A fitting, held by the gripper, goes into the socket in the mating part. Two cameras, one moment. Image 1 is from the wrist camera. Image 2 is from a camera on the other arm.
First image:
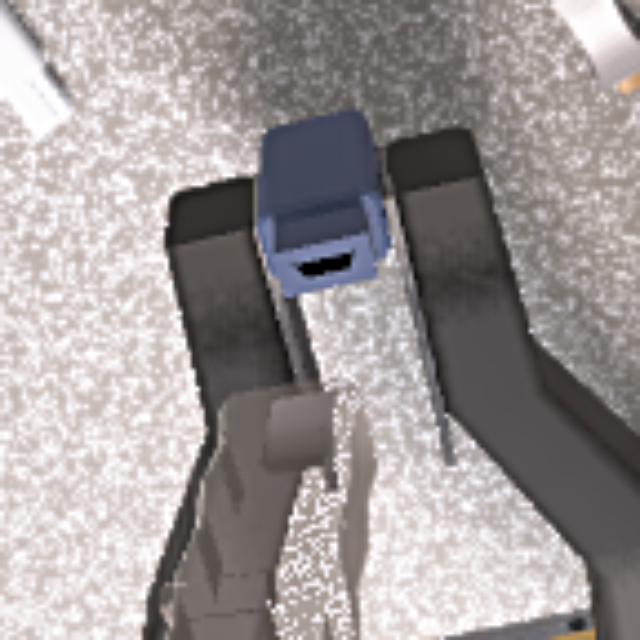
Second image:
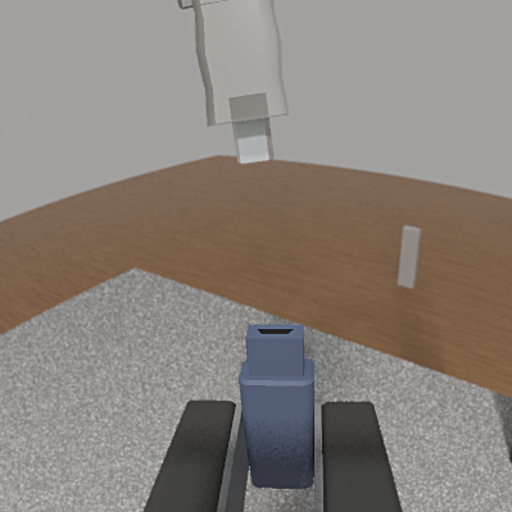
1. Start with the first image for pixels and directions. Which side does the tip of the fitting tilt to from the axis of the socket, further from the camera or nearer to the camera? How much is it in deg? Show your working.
Tip at (307, 400)
20 mm back along its center line: (275, 571)
If it were straight, that would be at (310, 564)
The difference has a component of 6.7 px further from the camera
At about 14.23 px/mm, that's 6.7 / 14.23 = 0.5 mm
Its back end leans asin(0.5 / 20) = 1° that way, so its tip points nearer to the camera
So: nearer, 1°
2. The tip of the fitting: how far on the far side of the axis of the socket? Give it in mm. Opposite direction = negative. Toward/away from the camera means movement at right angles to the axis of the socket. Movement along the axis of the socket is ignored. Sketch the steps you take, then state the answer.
The first image: tip at (307, 400), socket at (325, 266)
The second image: tip at (255, 161), socket at (275, 331)
Let g be the gap along the axis, d the offset away from the first image's camera, and s the offset to the right in the first image
s ≈ -1.8 mm
In the first image it looks 9.2 mm out along the axis: 0.4 g + 0.92 d + 0.02 s = 9.2
In the second image it looks 20.7 mm out along the axis: 0.87 g - 0.47 d - 0.14 s = 20.7
Solving: g = 23.4 mm, d = -0.1 mm
So: -0.1
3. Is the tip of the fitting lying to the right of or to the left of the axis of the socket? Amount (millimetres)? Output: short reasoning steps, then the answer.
Tip at (307, 400), socket at (325, 266)
Gap along the axis ≈ 23.5 mm
Pushed straight in, it lands at (304, 265)
Its miss has a component of 21.2 px to the left
Scale that way ≈ 12.11 px/mm
Offset = 21.2 / 12.11 = 1.8 mm
So: left, 1.8 mm
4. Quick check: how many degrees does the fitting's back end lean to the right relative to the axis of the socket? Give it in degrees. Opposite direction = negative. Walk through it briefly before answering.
Tip at (307, 400)
20 mm back along its center line: (275, 571)
If it were straight, that would be at (310, 564)
The difference has a component of 34.8 px to the left
At about 17.28 px/mm, that's 34.8 / 17.28 = 2.0 mm
Its back end leans asin(2.0 / 20) = 6° that way, so its tip points to the right
So: -6
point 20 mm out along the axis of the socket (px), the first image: (331, 377)
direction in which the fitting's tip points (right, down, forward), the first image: [0.13, -0.52, 0.84]
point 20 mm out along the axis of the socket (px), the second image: (269, 189)
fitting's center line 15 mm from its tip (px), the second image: (239, 42)
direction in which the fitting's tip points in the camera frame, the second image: [0.10, 0.86, 0.50]
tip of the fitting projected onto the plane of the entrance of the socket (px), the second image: (263, 329)
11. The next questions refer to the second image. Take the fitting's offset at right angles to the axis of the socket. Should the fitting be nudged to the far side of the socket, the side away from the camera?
No
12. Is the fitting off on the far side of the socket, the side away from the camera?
Yes
